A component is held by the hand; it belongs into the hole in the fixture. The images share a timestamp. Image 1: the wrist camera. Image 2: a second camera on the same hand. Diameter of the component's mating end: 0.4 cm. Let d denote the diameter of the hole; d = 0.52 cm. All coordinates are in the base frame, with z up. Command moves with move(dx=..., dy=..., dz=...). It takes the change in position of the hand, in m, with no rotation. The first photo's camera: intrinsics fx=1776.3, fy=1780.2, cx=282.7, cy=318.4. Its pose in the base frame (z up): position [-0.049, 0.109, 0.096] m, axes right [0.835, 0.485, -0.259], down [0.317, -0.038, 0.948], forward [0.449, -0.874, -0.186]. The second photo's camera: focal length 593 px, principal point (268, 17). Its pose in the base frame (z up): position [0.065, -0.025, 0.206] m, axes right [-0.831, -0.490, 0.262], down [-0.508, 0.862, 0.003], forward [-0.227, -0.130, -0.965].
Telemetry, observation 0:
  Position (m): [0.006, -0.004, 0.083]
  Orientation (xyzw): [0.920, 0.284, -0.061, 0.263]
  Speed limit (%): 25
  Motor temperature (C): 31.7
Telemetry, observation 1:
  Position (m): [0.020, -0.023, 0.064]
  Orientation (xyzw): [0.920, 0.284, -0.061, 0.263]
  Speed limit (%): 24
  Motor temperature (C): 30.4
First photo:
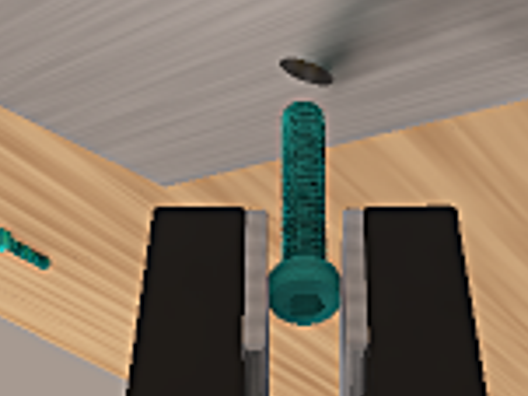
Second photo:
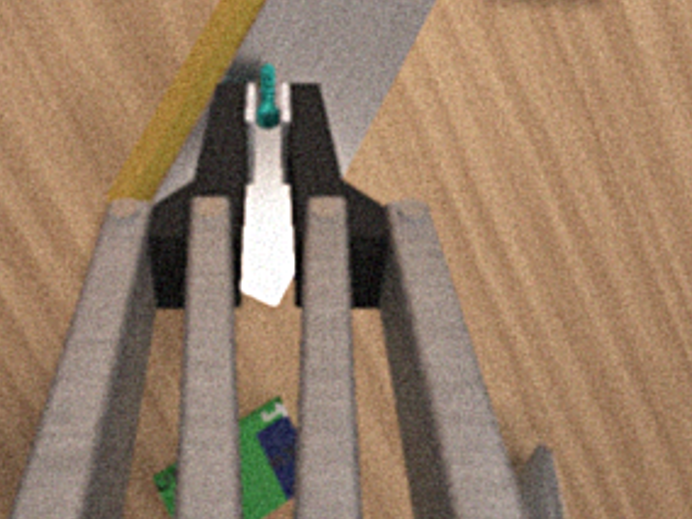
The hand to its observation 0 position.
move(dx=-0.014, dy=0.019, dz=0.019)
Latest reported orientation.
[0.920, 0.284, -0.061, 0.263]
